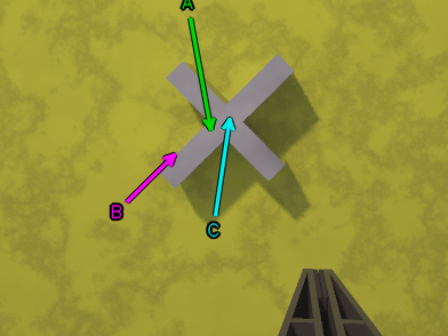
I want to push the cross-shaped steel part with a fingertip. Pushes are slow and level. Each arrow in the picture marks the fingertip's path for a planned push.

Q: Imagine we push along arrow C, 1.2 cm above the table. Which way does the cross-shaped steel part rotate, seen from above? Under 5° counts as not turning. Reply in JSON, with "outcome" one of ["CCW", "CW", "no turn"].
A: {"outcome": "no turn"}
